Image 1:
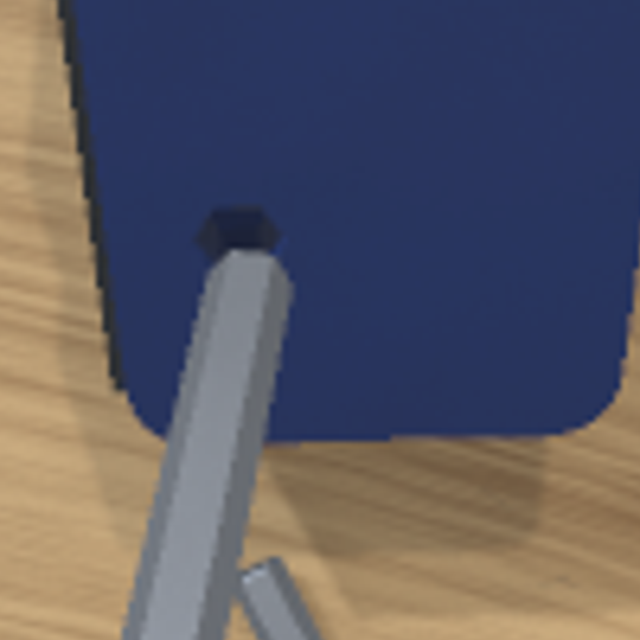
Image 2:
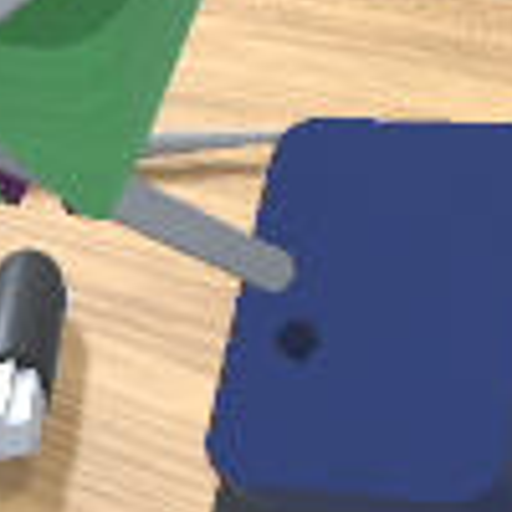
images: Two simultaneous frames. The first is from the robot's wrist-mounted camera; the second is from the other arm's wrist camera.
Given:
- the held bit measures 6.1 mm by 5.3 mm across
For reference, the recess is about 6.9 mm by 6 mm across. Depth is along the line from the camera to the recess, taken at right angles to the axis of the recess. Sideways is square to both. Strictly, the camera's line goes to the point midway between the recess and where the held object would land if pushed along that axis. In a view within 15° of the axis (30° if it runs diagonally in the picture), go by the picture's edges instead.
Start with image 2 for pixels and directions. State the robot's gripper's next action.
Tilt the held bit's tail end 14.3 degrees to the right, pivoting on its tip. Turn it 6.6 degrees anticlockwise, as seen from its tail end. Move the held bit 4.2 mm to the left and 2.5 mm toward the viewer. Then push it straight in.
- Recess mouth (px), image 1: (238, 242)
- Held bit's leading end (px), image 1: (251, 276)
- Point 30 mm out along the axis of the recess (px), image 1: (246, 476)
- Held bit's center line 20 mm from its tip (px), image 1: (205, 486)
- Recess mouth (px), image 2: (296, 341)
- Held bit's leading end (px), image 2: (277, 272)
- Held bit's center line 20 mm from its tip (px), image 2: (196, 233)
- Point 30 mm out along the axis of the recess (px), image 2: (218, 251)
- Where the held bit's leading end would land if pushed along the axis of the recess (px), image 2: (308, 310)
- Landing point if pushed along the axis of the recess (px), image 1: (247, 191)
